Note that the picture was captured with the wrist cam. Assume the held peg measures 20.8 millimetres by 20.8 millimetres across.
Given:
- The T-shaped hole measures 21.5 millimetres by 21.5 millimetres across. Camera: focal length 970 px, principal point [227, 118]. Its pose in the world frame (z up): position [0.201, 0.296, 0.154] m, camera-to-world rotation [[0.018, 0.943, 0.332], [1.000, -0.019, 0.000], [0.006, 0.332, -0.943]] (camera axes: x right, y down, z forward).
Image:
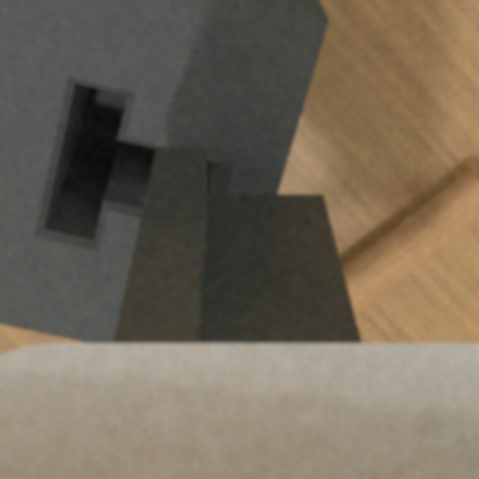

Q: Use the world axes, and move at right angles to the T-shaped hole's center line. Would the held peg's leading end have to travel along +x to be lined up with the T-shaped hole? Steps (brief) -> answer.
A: Move right ≈ -13.8 mm, along [0.10, 0.99, 0.00]
Move farther from the camera ≈ -2.0 mm, along [0.99, -0.10, 0.00]
x: -13.8 × 0.1 + -2.0 × 0.99 = -3.4 mm
Answer: no
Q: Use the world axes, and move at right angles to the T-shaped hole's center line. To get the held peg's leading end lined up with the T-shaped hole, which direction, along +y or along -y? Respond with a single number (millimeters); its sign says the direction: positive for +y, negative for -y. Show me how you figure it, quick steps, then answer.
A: Move right ≈ -13.8 mm, along [0.10, 0.99, 0.00]
Move farther from the camera ≈ -2.0 mm, along [0.99, -0.10, 0.00]
y: -13.8 × 0.99 + -2.0 × -0.1 = -13.5 mm
Answer: -13.5
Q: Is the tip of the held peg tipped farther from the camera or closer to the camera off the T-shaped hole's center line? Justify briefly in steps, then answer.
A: If it were straight, the held peg would be seen about 25° from end-on
It's seen about 23° from end-on
Its tail end leans 25 - 23 = 2° closer to the camera, so its tip points farther from the camera
Answer: farther
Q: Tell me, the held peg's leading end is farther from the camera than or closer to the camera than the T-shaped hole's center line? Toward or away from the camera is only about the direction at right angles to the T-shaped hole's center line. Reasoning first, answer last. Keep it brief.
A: Tip at [240, 220], T-shaped hole at [137, 179]
Gap along the axis ≈ 6.2 mm
Pushed straight in, it lands at [239, 200]
Its miss has a component of 13.9 px farther from the camera
Scale that way ≈ 6.88 px/mm
Offset = 13.9 / 6.88 = 2.0 mm
Answer: farther
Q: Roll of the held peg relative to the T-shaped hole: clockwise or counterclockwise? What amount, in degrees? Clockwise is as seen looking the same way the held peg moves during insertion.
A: 14° counterclockwise
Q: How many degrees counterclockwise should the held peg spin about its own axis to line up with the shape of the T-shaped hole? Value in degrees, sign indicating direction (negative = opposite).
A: -14
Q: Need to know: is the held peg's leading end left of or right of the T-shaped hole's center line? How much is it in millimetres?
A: 13.8 mm right
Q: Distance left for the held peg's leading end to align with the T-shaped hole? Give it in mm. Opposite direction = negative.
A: 13.8
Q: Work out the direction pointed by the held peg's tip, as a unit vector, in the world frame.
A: [0.04, 0.01, -1.00]
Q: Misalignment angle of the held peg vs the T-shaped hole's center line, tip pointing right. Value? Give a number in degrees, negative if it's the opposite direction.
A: 1
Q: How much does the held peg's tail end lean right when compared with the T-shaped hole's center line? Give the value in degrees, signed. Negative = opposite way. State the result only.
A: -1
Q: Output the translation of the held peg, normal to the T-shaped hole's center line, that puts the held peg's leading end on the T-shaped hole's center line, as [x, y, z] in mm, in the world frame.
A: [-3.4, -13.5, 0.0]
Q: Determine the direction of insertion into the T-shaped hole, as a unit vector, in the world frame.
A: [0.00, 0.00, -1.00]
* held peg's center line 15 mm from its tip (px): [241, 272]
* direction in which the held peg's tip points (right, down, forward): [0.00, -0.29, 0.96]
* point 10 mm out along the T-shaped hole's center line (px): [131, 210]
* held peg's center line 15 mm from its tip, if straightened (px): [242, 277]
